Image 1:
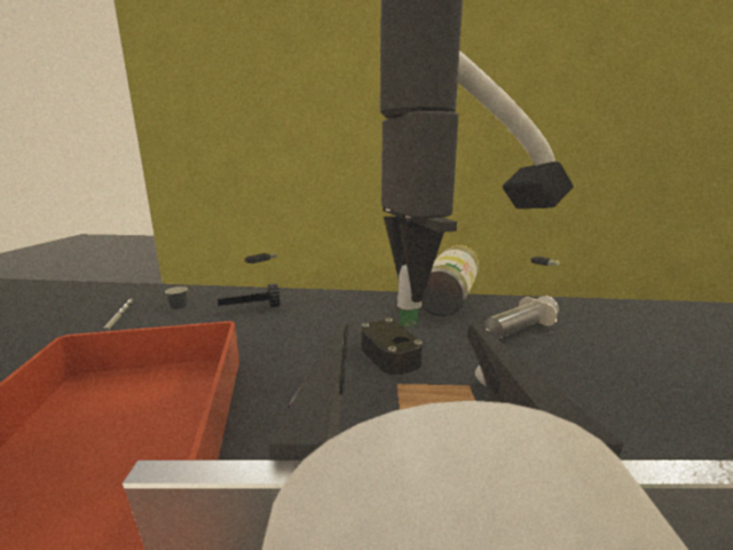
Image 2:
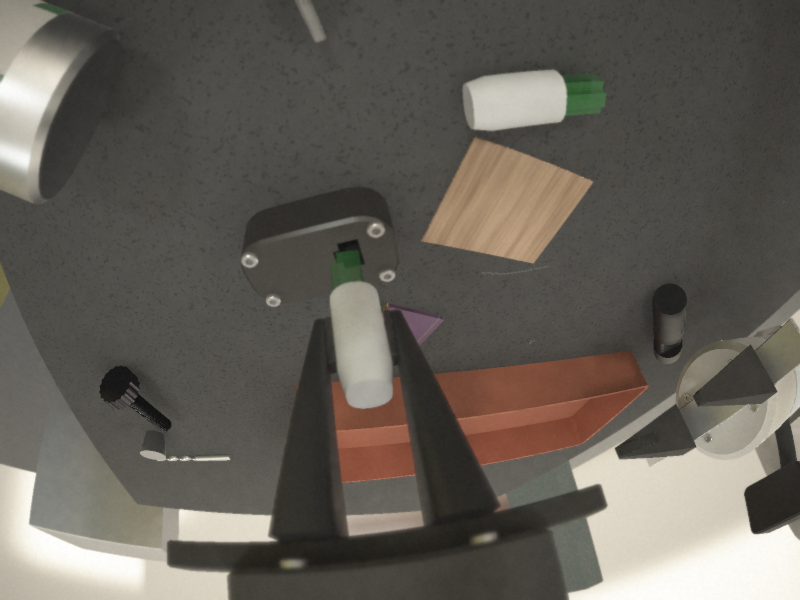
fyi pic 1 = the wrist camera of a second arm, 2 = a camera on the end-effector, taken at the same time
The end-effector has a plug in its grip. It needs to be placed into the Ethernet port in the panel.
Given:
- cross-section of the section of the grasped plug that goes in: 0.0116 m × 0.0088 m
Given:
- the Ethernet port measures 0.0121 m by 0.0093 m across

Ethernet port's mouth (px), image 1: [400, 340]
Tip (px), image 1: [408, 324]
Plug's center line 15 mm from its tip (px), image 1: [409, 305]
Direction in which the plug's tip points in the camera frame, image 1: [-0.03, 0.95, 0.32]
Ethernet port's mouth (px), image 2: [351, 254]
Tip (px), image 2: [348, 264]
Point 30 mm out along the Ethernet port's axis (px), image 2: [359, 326]
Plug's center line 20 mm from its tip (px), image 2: [356, 315]
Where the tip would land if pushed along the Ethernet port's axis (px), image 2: [346, 240]
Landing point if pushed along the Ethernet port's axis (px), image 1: [407, 338]

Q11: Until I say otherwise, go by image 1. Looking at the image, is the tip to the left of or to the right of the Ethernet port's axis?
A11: Right

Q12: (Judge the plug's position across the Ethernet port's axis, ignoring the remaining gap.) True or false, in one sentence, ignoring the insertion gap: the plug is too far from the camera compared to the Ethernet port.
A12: True, it is too far from the camera.

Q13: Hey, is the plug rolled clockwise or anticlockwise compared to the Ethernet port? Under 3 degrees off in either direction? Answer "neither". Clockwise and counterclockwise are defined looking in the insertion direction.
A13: Clockwise

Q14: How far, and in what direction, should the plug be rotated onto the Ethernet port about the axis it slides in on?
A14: 8.5 degrees counterclockwise

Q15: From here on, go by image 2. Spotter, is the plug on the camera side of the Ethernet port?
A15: Yes

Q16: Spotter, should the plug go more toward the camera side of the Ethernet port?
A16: No
